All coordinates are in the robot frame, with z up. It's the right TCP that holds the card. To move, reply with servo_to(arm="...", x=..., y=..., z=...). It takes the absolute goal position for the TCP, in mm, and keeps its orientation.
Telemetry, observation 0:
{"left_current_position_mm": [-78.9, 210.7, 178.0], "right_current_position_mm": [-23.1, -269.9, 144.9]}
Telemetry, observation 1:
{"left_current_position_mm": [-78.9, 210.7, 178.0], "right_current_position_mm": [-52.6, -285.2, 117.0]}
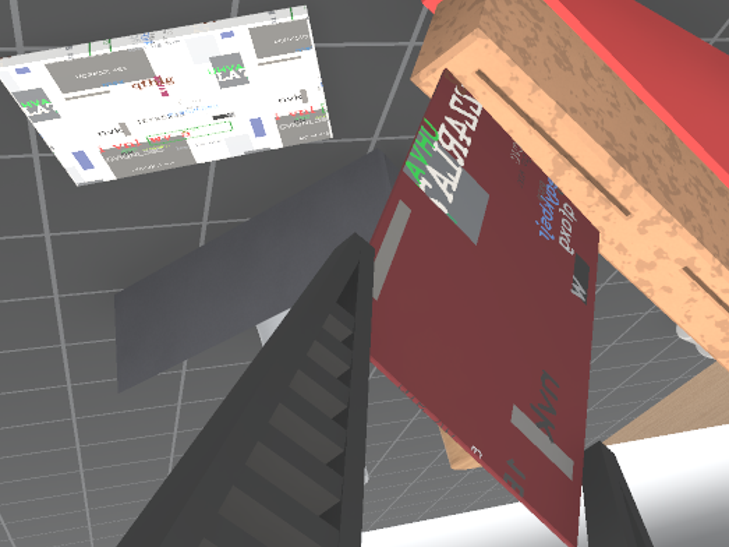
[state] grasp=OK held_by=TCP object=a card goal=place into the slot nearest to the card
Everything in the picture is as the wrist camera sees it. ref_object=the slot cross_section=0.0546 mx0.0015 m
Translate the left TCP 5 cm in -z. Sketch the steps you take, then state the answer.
Now at [-78.9, 210.7, 178.0]
Move by [0.0, 0.0, -50.0]
x: -78.9 + 0.0 = -78.9
y: 210.7 + 0.0 = 210.7
z: 178.0 - 50.0 = 128.0
=> servo_to(arm="left", x=-78.9, y=210.7, z=128.0)
